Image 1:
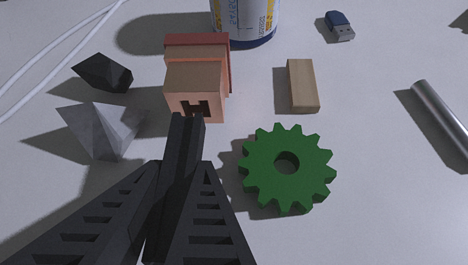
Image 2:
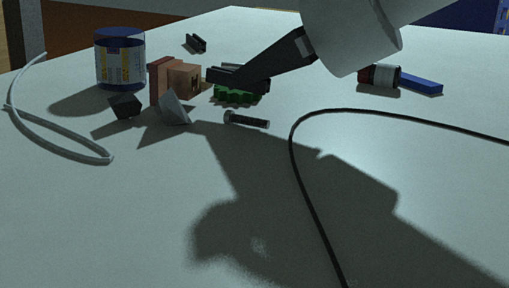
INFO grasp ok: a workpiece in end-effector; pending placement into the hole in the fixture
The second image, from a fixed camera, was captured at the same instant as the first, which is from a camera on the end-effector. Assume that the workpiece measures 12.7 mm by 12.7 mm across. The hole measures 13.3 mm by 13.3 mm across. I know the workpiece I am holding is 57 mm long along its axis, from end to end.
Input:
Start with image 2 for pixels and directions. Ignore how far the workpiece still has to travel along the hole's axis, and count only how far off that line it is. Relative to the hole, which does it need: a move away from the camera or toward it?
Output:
away

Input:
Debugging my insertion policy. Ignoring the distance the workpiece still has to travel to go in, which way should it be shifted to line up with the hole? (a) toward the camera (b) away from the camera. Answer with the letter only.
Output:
b

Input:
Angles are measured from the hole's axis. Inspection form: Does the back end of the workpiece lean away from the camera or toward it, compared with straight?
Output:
The back end leans 1.8° toward the camera.

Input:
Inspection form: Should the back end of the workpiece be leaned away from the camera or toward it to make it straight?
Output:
The back end should be leaned 1.8° away from the camera.

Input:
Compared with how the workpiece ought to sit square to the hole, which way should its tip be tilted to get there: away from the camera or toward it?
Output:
Toward it

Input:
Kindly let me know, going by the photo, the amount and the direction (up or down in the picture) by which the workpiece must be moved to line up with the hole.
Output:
Down, 10 mm

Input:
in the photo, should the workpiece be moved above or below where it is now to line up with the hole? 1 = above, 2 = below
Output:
2

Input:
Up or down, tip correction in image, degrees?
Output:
Down 4.3°

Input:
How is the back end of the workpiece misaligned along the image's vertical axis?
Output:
Tilted down

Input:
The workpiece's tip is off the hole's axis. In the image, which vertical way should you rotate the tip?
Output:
Down
